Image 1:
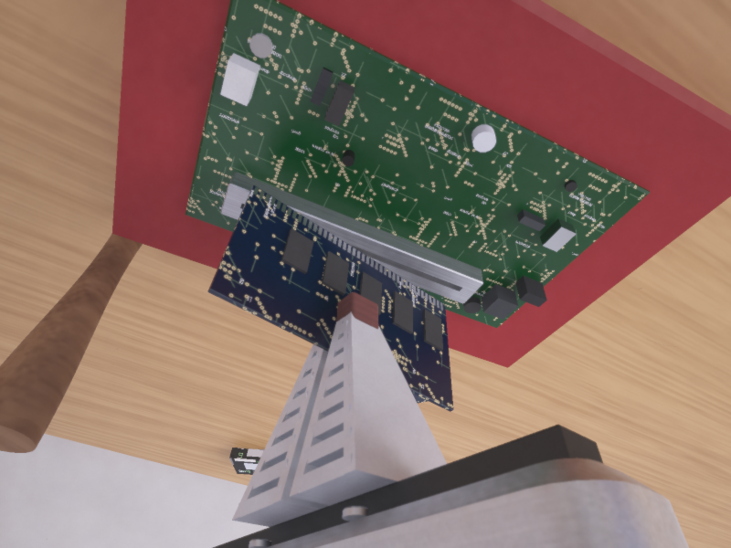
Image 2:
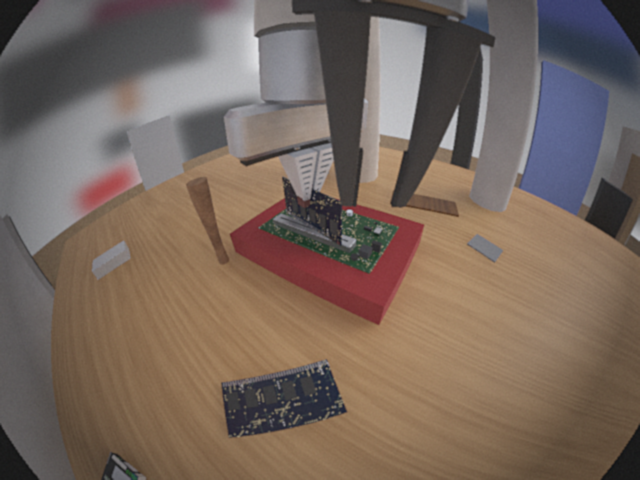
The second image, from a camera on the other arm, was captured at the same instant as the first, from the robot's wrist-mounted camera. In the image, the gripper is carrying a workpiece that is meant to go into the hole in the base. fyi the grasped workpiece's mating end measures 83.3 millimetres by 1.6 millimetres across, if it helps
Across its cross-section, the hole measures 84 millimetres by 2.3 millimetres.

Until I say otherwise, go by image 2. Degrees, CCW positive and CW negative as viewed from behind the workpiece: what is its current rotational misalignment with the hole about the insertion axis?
-14°

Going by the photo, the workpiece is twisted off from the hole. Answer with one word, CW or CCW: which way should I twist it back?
CCW

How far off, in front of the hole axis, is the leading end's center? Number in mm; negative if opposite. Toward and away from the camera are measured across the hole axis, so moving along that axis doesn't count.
0.0

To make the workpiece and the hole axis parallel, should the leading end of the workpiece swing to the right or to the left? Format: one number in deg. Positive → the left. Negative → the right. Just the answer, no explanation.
0

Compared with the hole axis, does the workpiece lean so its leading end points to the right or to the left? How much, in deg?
0°

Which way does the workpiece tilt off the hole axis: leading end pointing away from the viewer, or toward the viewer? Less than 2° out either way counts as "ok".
ok

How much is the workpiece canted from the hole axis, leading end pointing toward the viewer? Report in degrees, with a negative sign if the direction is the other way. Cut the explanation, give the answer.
0

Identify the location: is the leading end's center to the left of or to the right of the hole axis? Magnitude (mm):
0.0 mm

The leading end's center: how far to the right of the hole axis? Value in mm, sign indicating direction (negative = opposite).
0.0

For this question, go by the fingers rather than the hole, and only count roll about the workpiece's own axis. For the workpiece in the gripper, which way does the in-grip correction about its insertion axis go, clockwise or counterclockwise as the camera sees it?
clockwise

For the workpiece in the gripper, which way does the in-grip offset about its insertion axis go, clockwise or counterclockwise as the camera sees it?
counterclockwise
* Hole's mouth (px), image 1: (358, 250)
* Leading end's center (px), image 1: (358, 252)
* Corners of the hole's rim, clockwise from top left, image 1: (245, 204), (459, 286), (456, 290), (244, 209)
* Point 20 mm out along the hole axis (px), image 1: (353, 292)
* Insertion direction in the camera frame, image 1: [0.06, -0.71, 0.70]
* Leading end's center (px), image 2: (311, 227)
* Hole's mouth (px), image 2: (311, 228)
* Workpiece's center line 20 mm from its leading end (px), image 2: (309, 210)
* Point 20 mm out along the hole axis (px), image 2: (309, 211)
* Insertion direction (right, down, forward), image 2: [0.05, 0.79, 0.61]
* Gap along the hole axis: 0.9 mm
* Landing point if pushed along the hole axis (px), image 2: (311, 228)
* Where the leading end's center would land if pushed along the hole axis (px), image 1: (358, 250)
